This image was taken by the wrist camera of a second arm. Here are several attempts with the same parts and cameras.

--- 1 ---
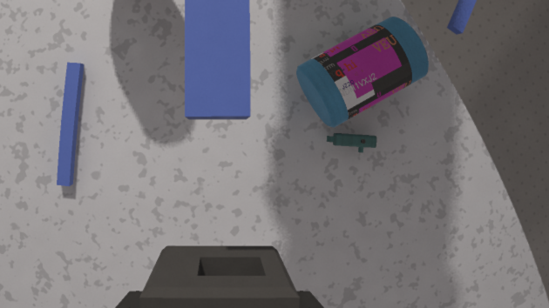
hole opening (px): x=230, y=265
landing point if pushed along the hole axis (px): x=217, y=264
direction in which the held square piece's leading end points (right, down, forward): [0.01, 0.98, 0.22]

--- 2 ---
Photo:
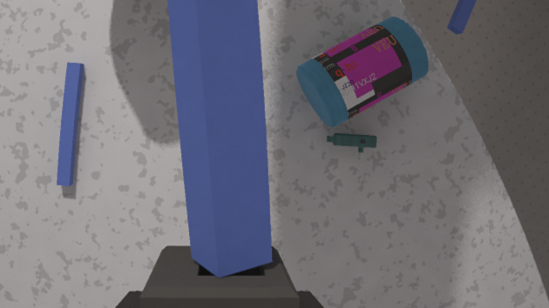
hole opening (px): x=230, y=265
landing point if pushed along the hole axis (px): x=230, y=266
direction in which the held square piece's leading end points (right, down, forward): [0.08, 0.93, 0.35]

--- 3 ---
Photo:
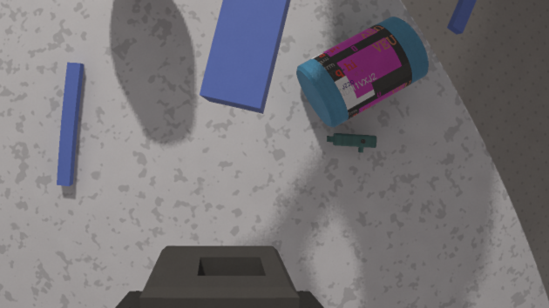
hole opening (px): x=230, y=265
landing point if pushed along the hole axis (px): x=232, y=259
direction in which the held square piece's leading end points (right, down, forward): [-0.23, 0.95, 0.22]

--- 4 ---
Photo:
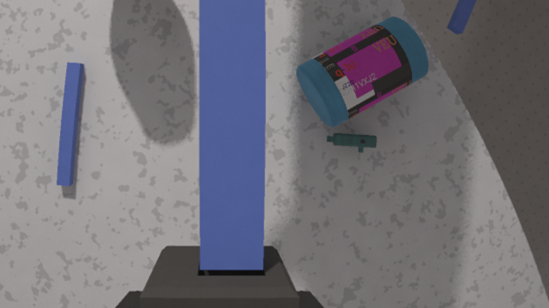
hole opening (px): x=230, y=265
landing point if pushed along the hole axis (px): x=230, y=265
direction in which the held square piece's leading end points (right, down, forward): [0.00, 0.97, 0.24]

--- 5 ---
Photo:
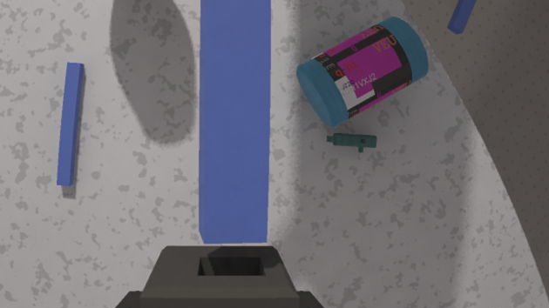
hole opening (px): x=230, y=265
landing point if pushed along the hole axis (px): x=230, y=265
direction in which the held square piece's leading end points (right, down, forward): [-0.01, 0.97, 0.23]

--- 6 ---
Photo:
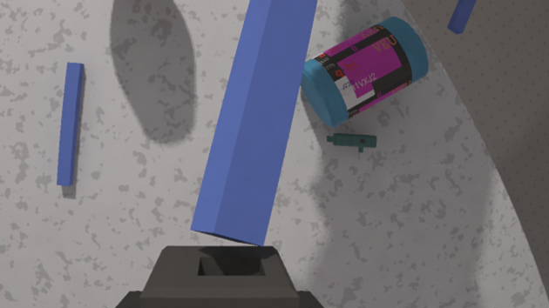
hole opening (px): x=230, y=265
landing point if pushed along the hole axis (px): x=225, y=257
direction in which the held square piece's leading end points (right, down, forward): [-0.24, 0.97, -0.04]

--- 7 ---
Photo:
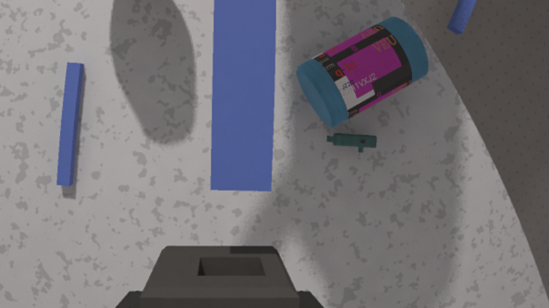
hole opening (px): x=230, y=265
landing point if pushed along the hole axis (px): x=239, y=257
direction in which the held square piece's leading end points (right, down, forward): [-0.02, 0.96, 0.27]
